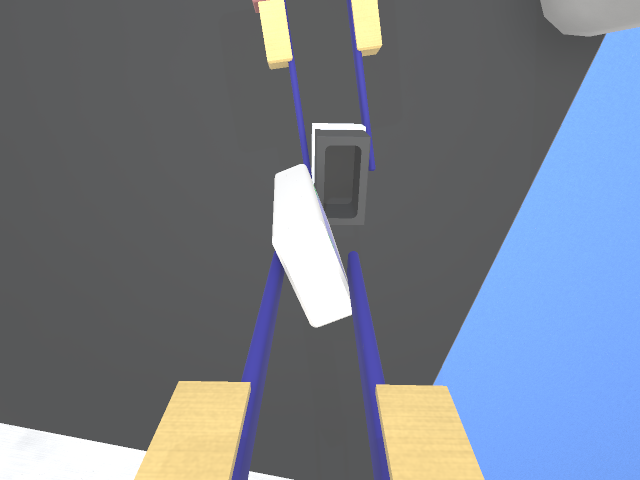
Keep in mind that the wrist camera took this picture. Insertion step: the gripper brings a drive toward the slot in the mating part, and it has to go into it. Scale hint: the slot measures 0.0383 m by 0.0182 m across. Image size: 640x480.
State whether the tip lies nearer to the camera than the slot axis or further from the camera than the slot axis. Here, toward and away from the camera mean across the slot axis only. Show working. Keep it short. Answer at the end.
Tip at [302, 201], slot at [341, 183]
Gap along the axis ≈ 2.7 mm
Pushed straight in, it lands at [302, 199]
Its miss has a component of 9.6 px further from the camera
Scale that way ≈ 1.86 px/mm
Offset = 9.6 / 1.86 = 5.2 mm
Answer: Further
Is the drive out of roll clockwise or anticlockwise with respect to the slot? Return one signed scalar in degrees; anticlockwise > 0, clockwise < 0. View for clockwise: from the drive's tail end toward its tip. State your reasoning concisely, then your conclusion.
Across its tip, its midline runs from [289, 206] to [315, 195]
Matched to the slot, that would run from [288, 201] to [316, 201]
So it's rolled about 22° anticlockwise
Answer: 22
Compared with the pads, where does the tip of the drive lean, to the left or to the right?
Left
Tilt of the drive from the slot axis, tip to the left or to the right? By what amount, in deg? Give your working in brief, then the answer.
Tip at [302, 201]
50 mm back along its center line: [309, 238]
If it were straight, that would be at [302, 238]
The difference has a component of 6.6 px to the right
At about 2.5 px/mm, that's 6.6 / 2.5 = 2.6 mm
Its tail end leans asin(2.6 / 50) = 3° that way, so its tip points to the left
Answer: 3° left
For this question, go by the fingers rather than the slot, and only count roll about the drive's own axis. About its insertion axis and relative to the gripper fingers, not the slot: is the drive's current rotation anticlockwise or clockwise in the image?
anticlockwise
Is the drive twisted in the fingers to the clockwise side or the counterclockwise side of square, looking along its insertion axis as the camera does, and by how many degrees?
the counterclockwise side, 22 degrees
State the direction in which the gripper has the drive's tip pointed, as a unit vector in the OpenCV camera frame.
[-0.09, -0.39, 0.92]
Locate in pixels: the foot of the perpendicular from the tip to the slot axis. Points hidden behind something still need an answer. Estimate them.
[342, 184]
